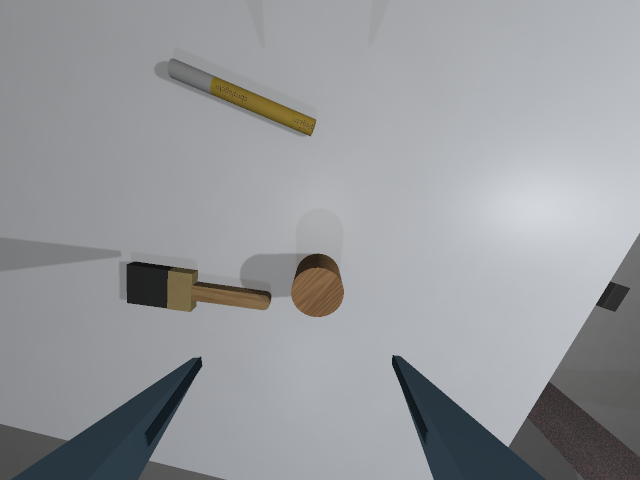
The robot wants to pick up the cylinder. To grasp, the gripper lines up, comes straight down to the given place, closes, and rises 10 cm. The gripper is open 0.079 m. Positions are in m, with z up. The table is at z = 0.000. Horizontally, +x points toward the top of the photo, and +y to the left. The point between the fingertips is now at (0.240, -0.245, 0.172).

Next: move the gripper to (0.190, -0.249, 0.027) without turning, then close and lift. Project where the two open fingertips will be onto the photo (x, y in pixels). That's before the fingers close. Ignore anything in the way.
(276, 305) and (351, 305)

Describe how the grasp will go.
A finger catches its edge, and pushes it aside.
